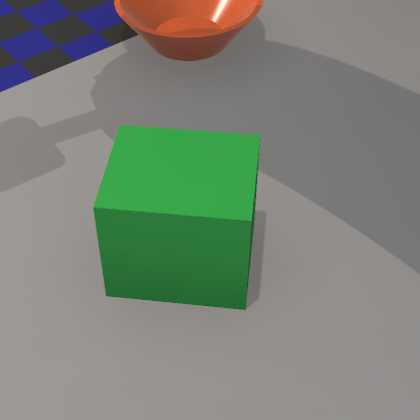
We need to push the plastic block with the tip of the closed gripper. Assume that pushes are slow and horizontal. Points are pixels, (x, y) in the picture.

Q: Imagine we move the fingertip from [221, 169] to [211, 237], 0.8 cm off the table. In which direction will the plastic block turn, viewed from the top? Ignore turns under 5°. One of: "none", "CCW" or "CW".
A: CW
